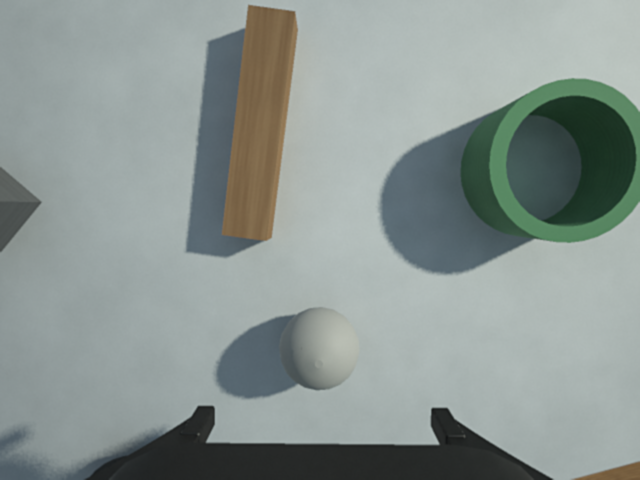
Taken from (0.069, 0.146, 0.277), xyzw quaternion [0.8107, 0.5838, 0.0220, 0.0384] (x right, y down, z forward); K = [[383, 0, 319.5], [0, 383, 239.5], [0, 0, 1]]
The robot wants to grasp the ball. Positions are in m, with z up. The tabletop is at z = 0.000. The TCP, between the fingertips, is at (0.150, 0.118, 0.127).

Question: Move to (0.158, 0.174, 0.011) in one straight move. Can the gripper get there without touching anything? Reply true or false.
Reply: false

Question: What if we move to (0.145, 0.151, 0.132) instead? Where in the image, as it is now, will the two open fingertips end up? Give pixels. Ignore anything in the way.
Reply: (286, 386) and (511, 388)

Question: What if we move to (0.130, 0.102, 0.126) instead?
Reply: (163, 383) and (378, 384)

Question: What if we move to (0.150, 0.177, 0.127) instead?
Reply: (351, 371) and (570, 373)

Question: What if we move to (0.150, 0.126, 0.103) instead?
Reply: (245, 382) and (431, 383)
